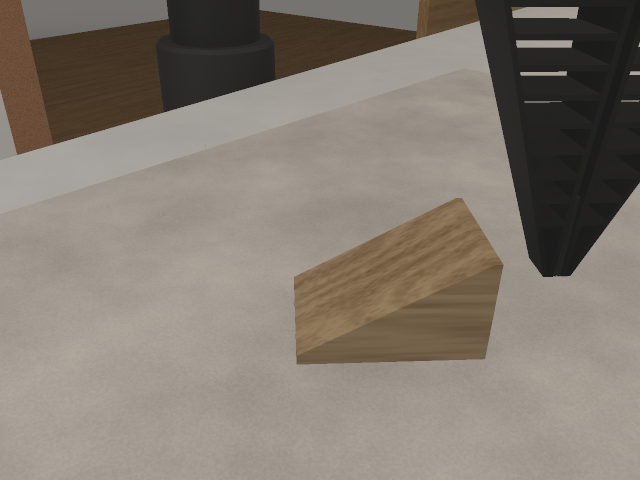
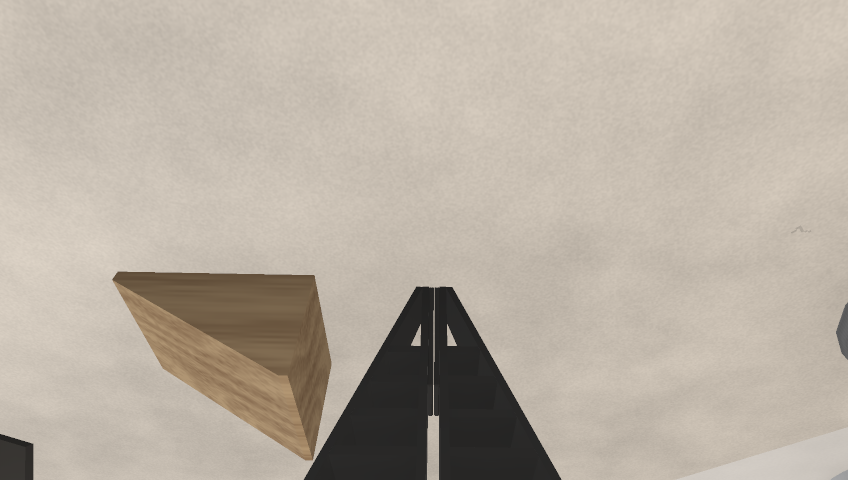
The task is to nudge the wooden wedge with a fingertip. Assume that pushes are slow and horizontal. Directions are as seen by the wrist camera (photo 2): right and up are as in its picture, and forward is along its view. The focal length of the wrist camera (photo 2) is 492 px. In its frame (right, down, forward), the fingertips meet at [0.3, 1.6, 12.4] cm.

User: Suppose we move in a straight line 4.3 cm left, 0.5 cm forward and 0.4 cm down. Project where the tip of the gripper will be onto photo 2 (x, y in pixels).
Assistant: [267, 315]

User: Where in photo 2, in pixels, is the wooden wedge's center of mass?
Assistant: [247, 352]

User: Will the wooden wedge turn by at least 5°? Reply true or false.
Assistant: true

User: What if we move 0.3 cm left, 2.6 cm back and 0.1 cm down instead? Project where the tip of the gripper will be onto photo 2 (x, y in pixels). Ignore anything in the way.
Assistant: [423, 325]

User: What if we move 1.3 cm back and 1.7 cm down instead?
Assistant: [435, 384]

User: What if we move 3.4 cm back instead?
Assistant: [438, 326]
